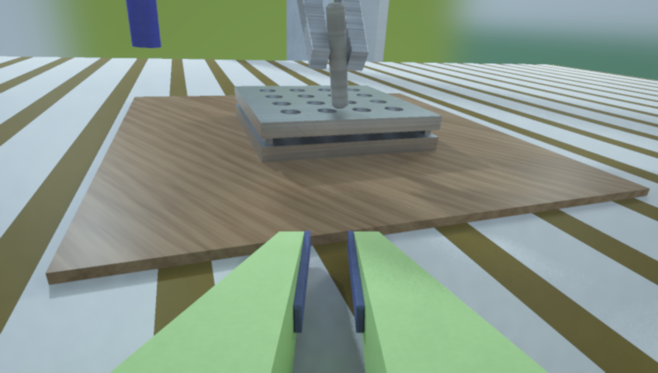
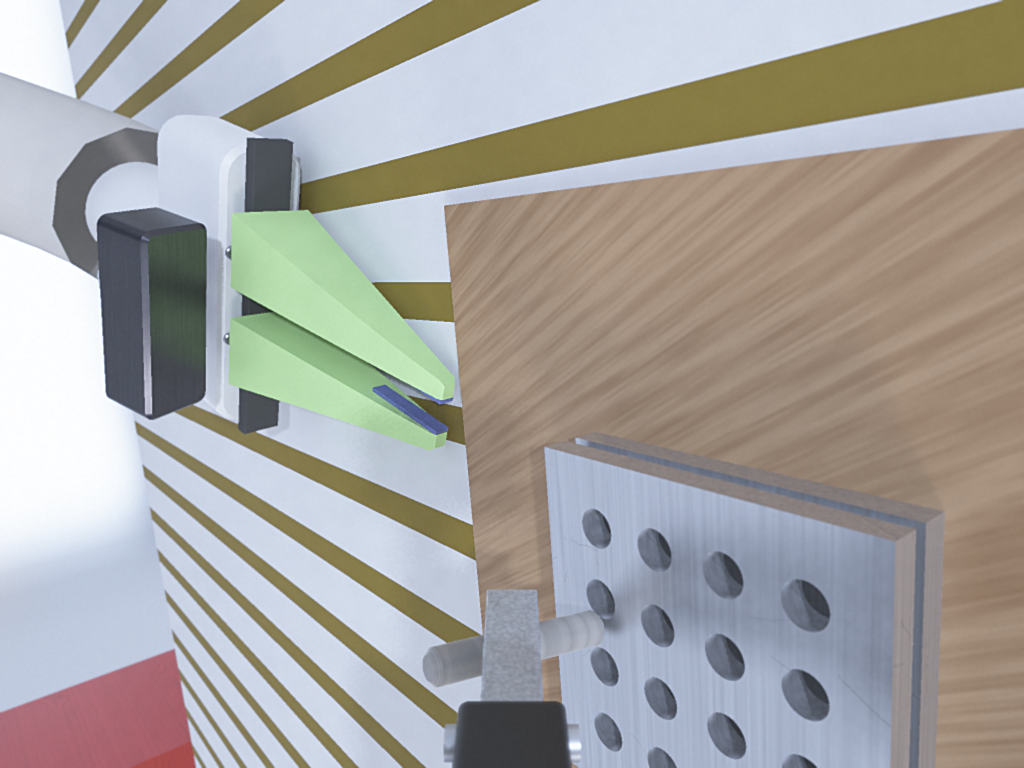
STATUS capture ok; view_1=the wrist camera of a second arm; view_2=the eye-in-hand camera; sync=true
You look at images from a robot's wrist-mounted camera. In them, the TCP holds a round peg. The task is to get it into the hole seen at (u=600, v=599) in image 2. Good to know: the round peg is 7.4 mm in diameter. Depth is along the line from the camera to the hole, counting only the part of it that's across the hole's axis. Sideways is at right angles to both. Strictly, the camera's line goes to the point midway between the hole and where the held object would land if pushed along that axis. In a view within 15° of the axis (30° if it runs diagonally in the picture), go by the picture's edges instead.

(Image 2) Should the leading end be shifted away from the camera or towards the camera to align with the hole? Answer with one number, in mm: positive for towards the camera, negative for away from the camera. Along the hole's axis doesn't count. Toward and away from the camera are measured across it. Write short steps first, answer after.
Image 2: leading end at (597, 626), hole at (600, 599)
Image 1: leading end at (340, 106), hole at (327, 110)
Let g be the gap along the axis, d the offset away from image 2's camera, and s the offset downward in image 2
s ≈ 4.8 mm
In image 2 it looks 3.2 mm out along the axis: 0.8 g + 0.6 d - 0.01 s = 3.2
In image 1 it looks 1.9 mm out along the axis: 0.98 g - 0.12 d + 0.18 s = 1.9
Solving: g = 1.5 mm, d = 3.4 mm
=> 3.4
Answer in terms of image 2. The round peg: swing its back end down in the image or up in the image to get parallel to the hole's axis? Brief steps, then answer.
Leading end at (597, 626)
30 mm back along its center line: (477, 656)
If it were straight, that would be at (485, 683)
The difference has a component of 27.6 px up in the image
At about 5.41 px/mm, that's 27.6 / 5.41 = 5.1 mm
Its back end leans asin(5.1 / 30) = 10° that way, so its leading end points down in the image
=> Down
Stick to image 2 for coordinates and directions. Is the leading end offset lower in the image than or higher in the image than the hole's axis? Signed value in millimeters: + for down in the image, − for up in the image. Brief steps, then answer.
Leading end at (597, 626), hole at (600, 599)
Gap along the axis ≈ 1.5 mm
Pushed straight in, it lands at (602, 624)
Its miss has a component of 23.0 px down in the image
Scale that way ≈ 4.84 px/mm
Offset = 23.0 / 4.84 = 4.8 mm
=> 4.8
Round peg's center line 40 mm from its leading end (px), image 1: (335, 5)
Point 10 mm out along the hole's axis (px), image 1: (328, 87)
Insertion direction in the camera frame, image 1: [-0.05, 0.91, 0.40]
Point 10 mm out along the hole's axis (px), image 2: (565, 615)
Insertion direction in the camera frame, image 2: [0.79, -0.18, 0.59]
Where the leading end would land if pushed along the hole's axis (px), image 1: (340, 110)
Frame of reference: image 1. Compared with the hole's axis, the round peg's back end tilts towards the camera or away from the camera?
Towards
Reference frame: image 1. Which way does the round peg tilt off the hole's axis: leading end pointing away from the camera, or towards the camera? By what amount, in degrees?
Away, 8°
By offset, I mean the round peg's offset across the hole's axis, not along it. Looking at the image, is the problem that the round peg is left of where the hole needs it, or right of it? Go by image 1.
It's right of it.
